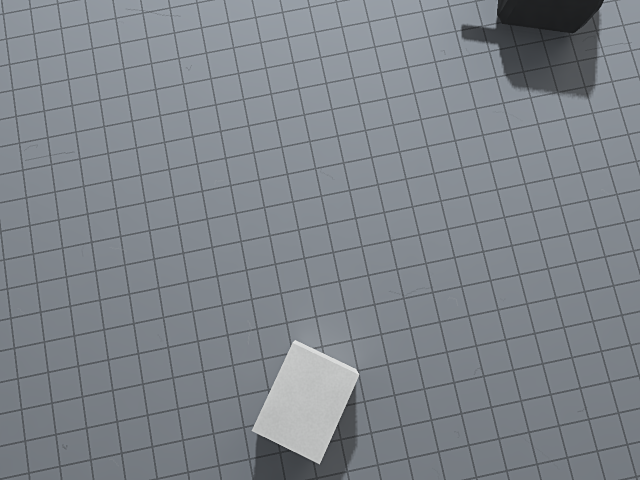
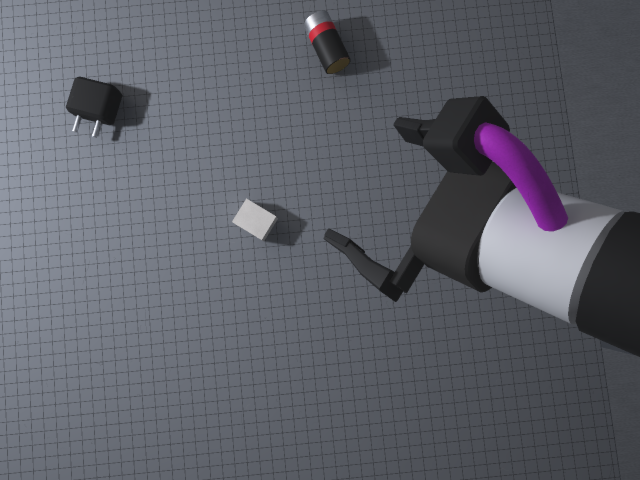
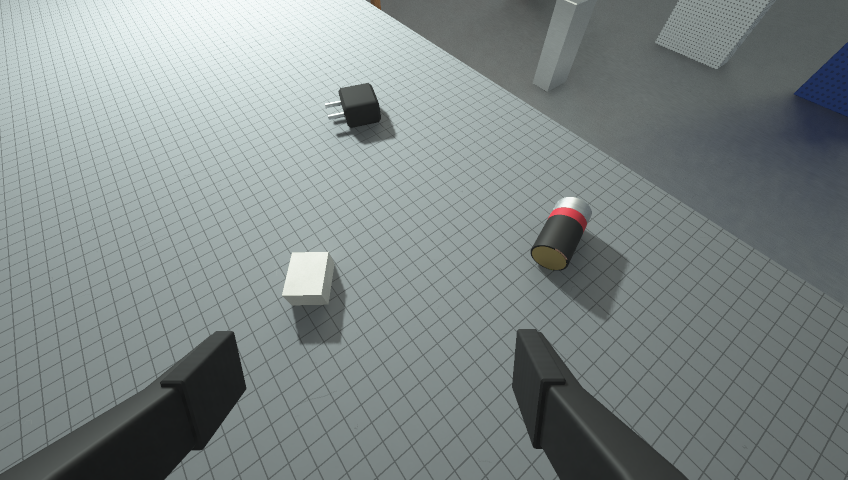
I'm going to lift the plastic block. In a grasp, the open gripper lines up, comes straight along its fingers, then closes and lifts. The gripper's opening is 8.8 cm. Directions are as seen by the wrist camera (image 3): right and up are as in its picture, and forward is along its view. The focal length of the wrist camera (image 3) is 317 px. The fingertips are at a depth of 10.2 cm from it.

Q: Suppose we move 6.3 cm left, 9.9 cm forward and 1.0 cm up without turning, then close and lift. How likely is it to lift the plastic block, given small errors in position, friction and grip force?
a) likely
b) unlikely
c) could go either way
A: c
